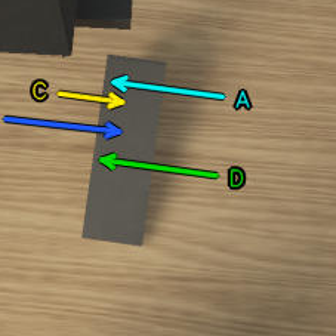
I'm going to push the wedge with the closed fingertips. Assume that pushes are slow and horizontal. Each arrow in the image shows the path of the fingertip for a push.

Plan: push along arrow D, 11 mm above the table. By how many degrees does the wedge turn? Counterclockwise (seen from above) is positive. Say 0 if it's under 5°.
-45

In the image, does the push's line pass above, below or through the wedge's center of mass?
Below it

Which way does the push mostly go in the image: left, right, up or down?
left

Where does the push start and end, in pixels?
From (216, 175) to (102, 159)
